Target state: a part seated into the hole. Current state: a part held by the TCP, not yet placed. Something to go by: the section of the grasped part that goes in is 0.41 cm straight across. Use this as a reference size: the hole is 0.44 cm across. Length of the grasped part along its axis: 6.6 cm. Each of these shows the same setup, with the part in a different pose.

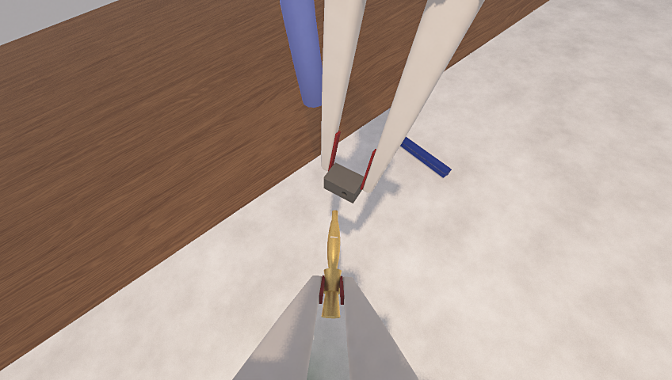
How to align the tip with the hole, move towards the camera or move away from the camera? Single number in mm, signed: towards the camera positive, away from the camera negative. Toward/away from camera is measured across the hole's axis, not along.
+3.9
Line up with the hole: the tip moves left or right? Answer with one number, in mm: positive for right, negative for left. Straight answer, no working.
-1.6
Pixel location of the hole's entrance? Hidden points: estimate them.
(344, 193)
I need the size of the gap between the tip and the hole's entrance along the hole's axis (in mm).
13.1

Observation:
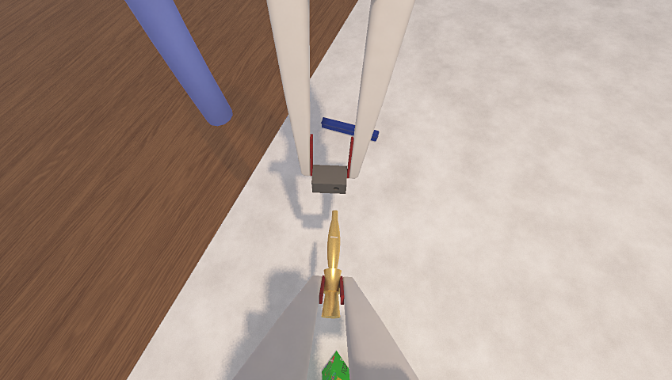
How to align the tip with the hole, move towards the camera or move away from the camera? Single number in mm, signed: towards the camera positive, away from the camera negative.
0.0
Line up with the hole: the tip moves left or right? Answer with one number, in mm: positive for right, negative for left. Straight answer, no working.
0.0
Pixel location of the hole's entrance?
(336, 188)
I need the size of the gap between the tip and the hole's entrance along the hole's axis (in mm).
18.1

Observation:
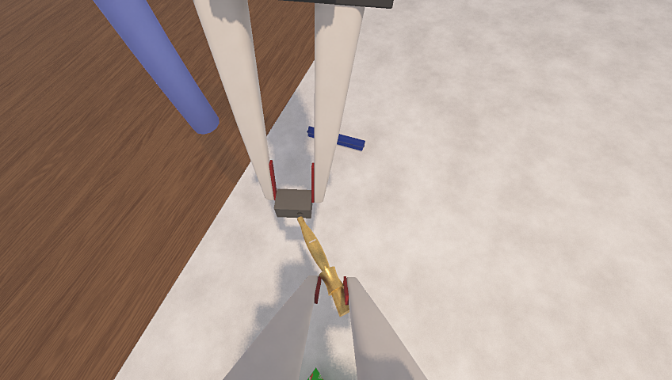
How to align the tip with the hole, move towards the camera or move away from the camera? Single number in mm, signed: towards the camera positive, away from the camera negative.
-4.5
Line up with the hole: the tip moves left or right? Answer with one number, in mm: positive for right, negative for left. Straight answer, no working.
-0.1
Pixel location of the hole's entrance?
(300, 213)
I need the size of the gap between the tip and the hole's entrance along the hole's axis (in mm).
5.5

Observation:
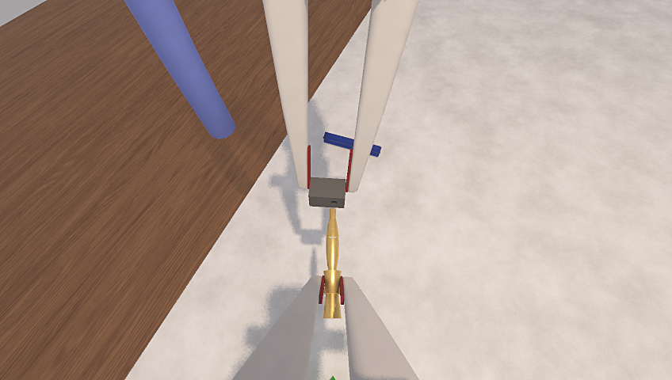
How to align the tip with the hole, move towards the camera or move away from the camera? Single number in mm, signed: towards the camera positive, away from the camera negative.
-2.0
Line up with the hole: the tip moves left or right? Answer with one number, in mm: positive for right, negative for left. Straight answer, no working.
+0.5
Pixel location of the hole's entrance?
(333, 202)
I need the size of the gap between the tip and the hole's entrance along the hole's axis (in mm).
6.4

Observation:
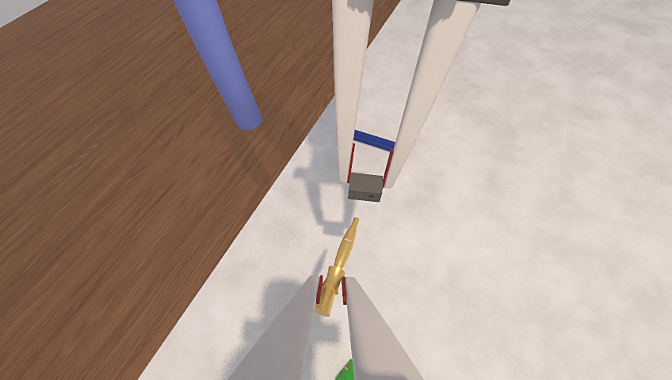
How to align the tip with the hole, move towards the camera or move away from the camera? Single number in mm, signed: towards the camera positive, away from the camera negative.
-4.1
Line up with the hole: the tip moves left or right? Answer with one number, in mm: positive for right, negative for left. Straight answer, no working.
+9.2
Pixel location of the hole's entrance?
(371, 196)
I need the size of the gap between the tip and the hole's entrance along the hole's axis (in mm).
21.7

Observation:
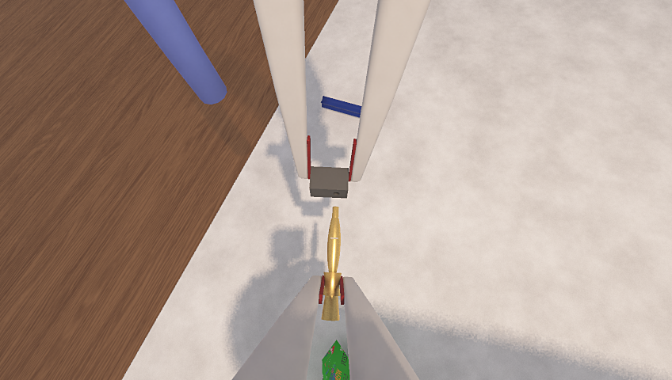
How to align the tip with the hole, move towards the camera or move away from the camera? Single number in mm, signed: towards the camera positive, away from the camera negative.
+1.6
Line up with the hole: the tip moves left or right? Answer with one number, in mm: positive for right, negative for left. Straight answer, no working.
0.0
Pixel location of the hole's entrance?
(336, 193)
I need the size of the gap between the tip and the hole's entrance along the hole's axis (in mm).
8.7

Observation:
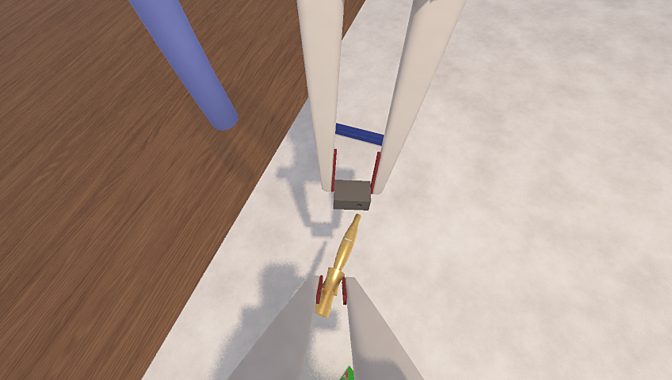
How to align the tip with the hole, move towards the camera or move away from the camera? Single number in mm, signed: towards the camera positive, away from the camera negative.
+3.5
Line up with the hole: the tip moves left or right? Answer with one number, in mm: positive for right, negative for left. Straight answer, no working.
+0.4
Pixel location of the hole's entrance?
(359, 205)
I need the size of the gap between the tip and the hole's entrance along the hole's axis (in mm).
5.6
